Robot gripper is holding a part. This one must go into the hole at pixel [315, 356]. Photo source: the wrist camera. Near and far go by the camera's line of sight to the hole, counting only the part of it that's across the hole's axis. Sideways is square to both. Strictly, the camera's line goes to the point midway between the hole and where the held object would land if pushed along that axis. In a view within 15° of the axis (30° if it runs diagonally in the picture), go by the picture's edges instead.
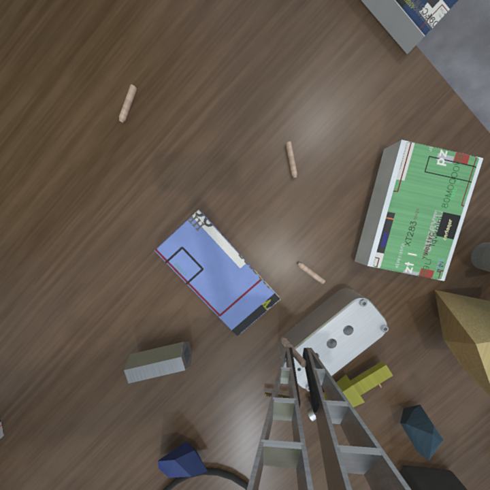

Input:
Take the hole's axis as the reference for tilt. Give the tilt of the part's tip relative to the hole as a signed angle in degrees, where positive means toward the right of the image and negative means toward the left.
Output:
-16°

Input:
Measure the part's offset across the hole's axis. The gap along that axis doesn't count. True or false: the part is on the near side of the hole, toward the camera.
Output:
True

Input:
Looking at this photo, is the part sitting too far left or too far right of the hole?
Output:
It's sitting too far left.

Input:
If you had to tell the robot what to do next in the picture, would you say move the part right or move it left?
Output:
I'd say move it right.

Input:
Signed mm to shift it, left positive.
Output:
-17.4 mm
